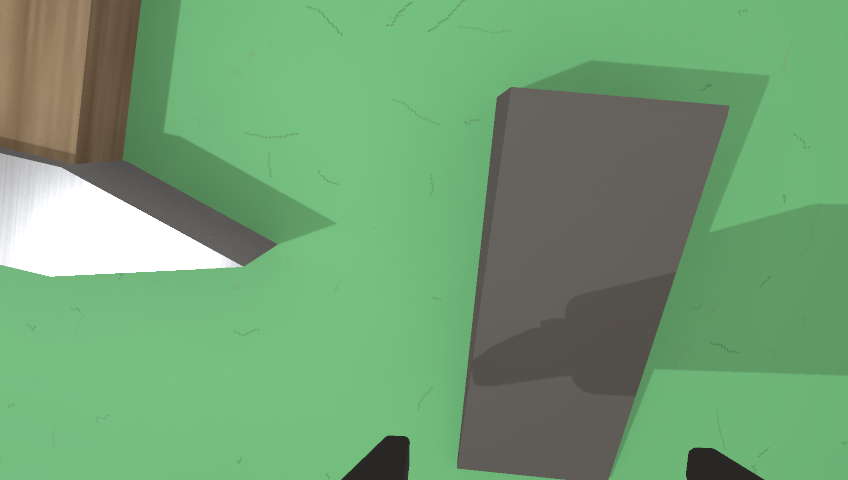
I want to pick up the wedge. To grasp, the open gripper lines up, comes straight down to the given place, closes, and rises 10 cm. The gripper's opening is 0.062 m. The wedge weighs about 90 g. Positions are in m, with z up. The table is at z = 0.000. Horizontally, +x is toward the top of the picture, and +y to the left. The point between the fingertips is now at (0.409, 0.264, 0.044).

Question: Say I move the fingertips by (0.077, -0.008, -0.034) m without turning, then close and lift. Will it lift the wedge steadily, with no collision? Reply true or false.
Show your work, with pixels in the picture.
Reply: Open fingertips: (447, 112) and (688, 116)
Their height above the table: 0.009 m
Way in: clear.
The fingers overlap it by 0.026 m from their tips.
Width at the pads: 0.045 m
Once gripped, the pads press on it head-on.
Weight: about 90 g
Center of mass: (570, 256), 0.039 m horizontally from the middle of where it's gripped
The pads can hold that.
Answer: true

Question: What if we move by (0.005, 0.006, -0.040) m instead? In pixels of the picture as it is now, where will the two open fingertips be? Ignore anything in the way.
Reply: (398, 358) and (608, 365)

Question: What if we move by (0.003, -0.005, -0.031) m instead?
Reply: (435, 379) and (658, 387)
